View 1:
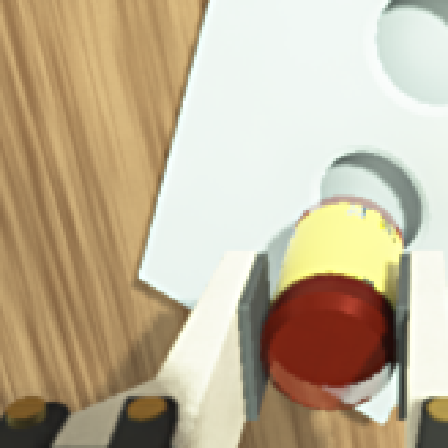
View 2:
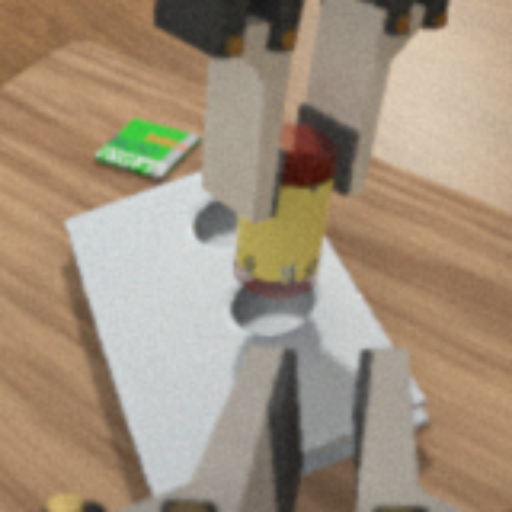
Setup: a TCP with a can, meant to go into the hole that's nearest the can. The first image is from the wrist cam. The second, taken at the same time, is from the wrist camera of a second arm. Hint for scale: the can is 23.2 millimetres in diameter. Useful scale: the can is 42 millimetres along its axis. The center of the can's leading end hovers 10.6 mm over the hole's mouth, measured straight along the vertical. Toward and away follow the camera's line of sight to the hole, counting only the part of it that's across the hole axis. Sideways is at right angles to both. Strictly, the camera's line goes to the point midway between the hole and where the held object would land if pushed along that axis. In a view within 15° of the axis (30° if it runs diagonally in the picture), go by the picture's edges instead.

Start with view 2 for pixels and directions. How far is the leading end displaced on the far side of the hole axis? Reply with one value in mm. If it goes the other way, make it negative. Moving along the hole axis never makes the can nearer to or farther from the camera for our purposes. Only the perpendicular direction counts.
-2.9
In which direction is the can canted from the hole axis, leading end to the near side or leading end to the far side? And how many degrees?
11° to the near side
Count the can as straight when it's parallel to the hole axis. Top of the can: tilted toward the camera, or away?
Away
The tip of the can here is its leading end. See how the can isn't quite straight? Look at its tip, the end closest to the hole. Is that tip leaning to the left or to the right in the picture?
Left
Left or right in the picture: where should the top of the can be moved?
Left
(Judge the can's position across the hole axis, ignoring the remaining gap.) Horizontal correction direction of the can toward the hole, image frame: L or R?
L
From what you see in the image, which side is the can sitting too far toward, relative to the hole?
The right
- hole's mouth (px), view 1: (368, 206)
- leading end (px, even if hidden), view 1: (347, 241)
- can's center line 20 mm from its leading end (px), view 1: (339, 290)
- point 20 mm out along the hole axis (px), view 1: (325, 246)
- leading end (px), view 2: (274, 279)
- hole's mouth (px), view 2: (272, 300)
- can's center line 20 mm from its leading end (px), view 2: (282, 215)
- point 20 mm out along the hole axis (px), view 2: (259, 249)
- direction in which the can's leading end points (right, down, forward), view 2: [-0.19, 0.88, 0.43]
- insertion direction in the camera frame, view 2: [0.06, 0.74, 0.67]
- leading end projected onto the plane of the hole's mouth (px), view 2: (280, 306)
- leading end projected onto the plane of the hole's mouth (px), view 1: (369, 221)
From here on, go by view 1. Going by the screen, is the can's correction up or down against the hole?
The correction is up on the screen.
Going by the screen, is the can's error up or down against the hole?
The error is down on the screen.
